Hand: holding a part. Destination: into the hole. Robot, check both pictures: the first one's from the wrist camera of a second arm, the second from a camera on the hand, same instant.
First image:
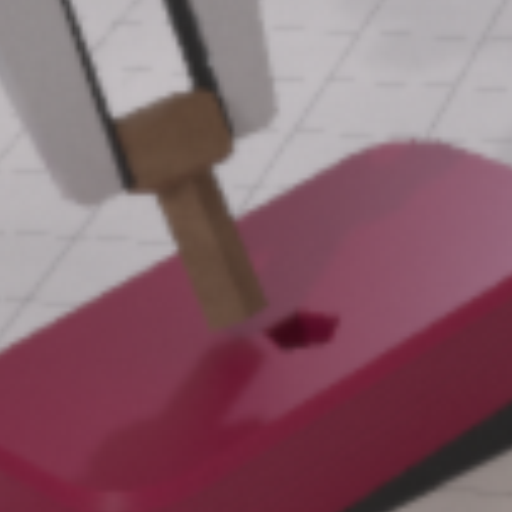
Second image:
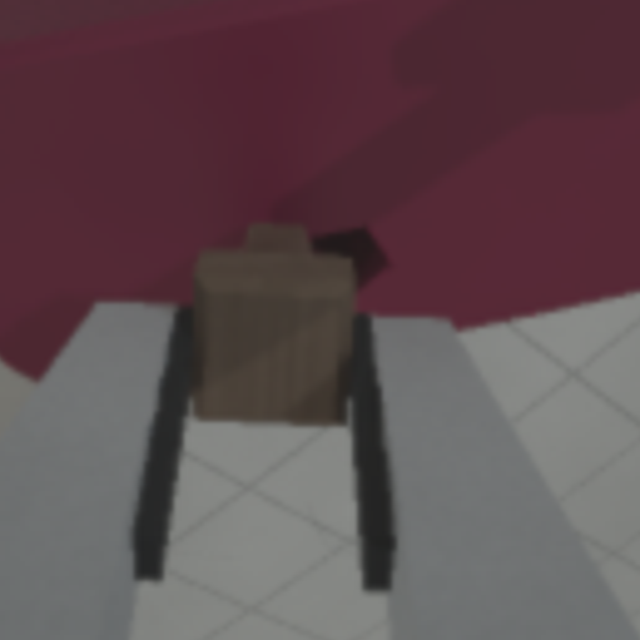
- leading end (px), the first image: (236, 318)
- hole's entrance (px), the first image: (302, 330)
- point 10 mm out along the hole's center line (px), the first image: (289, 255)
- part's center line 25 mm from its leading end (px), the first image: (153, 115)
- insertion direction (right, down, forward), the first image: [0.10, 0.73, 0.67]
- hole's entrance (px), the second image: (344, 264)
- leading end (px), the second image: (276, 259)
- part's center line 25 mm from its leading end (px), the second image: (271, 352)
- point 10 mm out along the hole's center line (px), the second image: (354, 331)
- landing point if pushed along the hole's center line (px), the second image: (274, 239)
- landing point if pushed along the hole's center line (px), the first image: (240, 340)

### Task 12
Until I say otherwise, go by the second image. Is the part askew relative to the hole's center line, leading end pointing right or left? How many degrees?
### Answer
right, 1°

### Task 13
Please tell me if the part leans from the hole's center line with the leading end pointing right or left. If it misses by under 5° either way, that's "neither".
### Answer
neither

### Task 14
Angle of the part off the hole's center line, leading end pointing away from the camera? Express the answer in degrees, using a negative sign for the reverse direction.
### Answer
23

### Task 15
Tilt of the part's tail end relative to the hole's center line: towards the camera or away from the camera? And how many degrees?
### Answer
towards, 23°

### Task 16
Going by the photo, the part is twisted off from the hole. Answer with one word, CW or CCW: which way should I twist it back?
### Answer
CCW

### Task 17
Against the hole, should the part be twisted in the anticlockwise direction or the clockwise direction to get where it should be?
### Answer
anticlockwise

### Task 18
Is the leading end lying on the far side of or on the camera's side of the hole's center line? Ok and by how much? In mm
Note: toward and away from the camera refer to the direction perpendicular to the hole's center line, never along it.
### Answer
camera's side, 3.9 mm

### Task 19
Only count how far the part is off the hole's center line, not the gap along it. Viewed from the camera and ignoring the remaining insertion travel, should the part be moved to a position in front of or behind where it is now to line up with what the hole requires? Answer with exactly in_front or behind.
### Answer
behind

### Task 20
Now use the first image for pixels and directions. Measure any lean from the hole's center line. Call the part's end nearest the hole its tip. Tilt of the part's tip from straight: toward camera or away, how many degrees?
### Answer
Toward, 20°

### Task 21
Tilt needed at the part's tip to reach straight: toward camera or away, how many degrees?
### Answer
Away, 20°
